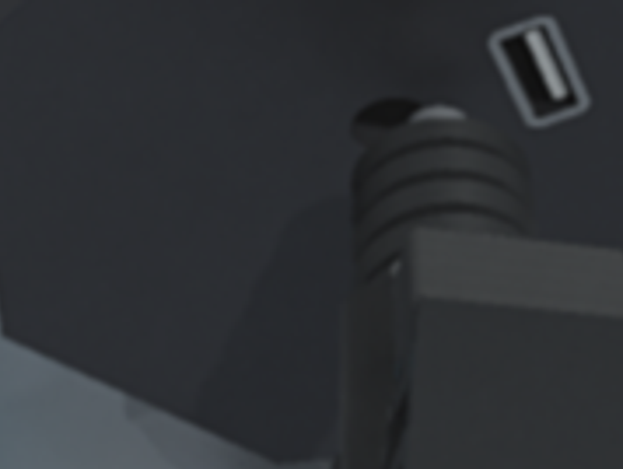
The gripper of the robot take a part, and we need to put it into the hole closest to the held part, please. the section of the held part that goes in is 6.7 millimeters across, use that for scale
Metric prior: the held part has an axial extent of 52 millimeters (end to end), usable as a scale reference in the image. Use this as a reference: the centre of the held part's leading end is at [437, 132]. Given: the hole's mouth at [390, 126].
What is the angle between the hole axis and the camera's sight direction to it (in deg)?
47.0
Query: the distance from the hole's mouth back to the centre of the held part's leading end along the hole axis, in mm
3.8
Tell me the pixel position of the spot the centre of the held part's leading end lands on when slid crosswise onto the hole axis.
[395, 155]
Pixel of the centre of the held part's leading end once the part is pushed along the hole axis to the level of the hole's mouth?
[432, 103]
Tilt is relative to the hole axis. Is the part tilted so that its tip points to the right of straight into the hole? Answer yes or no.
yes
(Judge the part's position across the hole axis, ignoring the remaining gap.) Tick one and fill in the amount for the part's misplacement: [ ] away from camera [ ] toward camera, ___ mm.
Toward camera, 2.2 mm
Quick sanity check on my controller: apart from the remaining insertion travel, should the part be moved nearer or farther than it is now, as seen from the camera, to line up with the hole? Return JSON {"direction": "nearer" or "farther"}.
{"direction": "farther"}
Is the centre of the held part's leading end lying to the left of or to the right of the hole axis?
right
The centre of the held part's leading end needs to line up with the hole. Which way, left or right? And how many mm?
4.2 mm left
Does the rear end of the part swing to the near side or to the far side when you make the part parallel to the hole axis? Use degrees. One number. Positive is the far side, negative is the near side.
3.1
